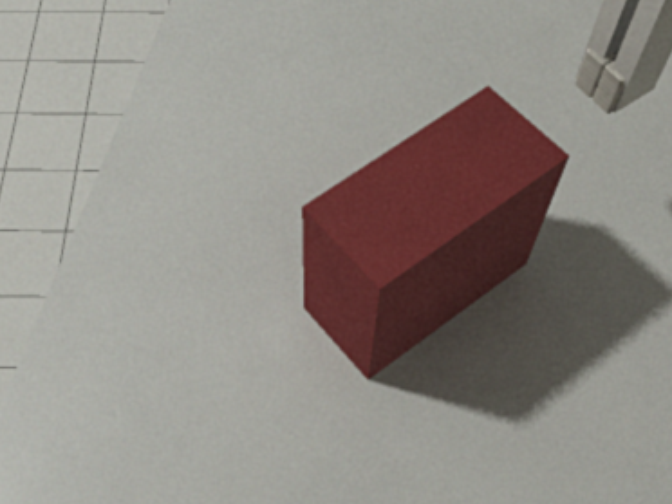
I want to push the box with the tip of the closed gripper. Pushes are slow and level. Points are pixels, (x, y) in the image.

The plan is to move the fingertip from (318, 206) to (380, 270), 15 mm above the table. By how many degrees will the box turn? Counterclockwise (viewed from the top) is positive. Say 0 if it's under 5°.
18
